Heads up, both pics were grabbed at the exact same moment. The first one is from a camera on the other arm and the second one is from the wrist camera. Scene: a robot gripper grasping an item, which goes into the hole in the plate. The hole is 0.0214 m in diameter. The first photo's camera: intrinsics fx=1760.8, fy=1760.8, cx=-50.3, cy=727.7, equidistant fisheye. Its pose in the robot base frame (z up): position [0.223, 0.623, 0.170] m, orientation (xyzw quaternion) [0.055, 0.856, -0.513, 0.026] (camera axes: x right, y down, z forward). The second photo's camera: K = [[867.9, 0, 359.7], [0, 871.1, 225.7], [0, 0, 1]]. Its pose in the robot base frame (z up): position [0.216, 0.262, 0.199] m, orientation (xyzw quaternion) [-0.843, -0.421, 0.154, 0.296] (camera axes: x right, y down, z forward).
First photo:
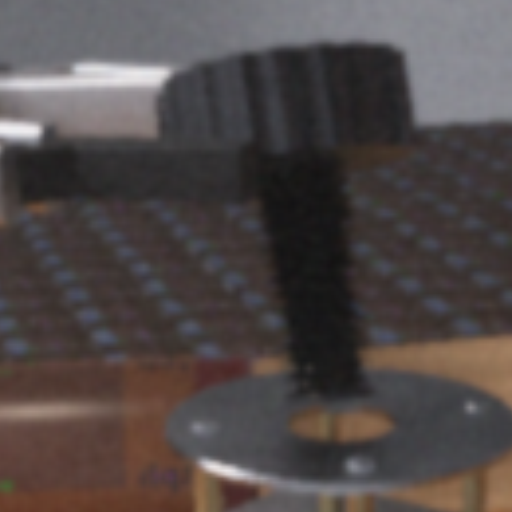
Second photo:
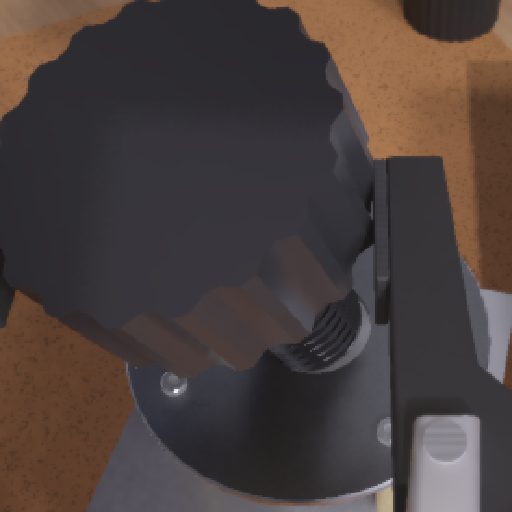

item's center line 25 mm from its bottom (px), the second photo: (267, 270)
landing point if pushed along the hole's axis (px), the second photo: (314, 334)

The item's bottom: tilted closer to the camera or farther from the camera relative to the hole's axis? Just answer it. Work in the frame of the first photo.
closer

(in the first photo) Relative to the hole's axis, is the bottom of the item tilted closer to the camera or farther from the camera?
closer

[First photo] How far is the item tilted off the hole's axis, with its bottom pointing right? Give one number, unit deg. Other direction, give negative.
6

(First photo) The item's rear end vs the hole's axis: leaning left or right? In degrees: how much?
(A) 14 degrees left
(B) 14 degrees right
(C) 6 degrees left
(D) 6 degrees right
C
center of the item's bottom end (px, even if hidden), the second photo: (313, 322)
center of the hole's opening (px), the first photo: (341, 421)
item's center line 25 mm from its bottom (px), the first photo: (313, 272)
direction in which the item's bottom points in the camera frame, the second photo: [0.25, 0.43, 0.87]
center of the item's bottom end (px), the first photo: (330, 400)

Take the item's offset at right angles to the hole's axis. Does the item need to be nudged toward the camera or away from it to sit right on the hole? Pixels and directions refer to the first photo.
Toward it

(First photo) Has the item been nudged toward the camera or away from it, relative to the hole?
Away from it
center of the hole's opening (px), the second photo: (315, 324)
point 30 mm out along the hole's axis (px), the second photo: (306, 226)
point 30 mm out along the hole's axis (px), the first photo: (337, 271)
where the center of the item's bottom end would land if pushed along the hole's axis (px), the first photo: (330, 420)
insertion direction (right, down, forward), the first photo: [0.10, 0.88, 0.47]
